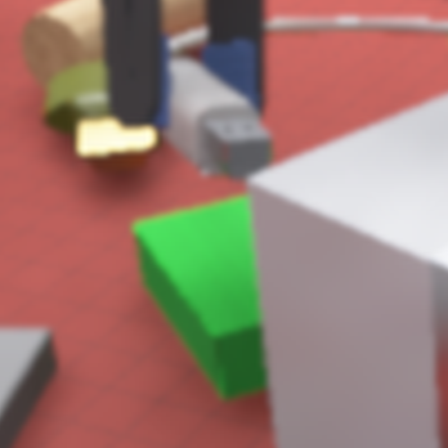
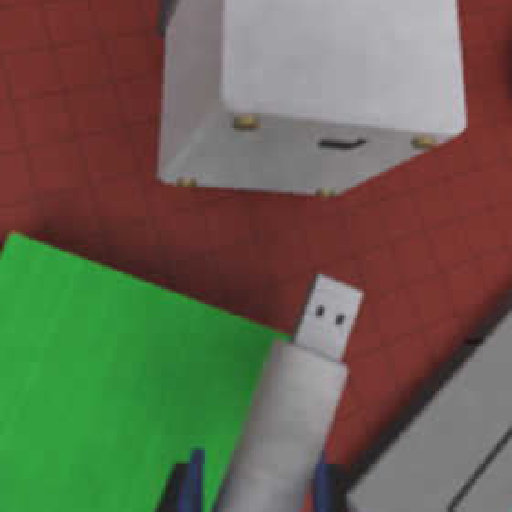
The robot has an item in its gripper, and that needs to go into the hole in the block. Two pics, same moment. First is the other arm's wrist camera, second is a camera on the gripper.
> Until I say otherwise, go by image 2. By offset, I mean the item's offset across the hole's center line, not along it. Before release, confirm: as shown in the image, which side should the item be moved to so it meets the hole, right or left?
Right

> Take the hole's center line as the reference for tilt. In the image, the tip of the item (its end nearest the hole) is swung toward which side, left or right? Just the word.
right

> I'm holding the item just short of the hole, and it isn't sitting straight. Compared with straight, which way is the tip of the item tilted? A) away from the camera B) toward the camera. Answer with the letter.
A

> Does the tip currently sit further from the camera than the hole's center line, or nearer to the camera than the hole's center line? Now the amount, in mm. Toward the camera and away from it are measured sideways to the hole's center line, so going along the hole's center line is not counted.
1 mm nearer

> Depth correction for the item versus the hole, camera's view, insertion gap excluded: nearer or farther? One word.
farther

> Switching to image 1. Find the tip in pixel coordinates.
x=249, y=159

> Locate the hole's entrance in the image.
x=345, y=212

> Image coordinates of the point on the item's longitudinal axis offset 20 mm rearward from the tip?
x=213, y=128

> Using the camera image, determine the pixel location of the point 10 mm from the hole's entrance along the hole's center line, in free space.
x=302, y=193

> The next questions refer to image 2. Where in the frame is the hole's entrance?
x=340, y=143

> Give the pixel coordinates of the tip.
x=335, y=283

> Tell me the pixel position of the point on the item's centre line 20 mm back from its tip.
x=294, y=401

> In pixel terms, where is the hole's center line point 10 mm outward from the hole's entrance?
x=341, y=197

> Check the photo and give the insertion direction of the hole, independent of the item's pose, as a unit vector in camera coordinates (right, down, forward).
[0.00, -0.95, 0.30]

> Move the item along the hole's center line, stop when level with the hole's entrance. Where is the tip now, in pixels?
x=332, y=141

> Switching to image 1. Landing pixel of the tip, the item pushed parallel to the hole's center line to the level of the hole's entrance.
x=354, y=204

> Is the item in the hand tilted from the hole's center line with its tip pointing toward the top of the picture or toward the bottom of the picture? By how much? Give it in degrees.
7° down

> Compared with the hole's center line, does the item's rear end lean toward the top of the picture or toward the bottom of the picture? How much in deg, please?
7° up
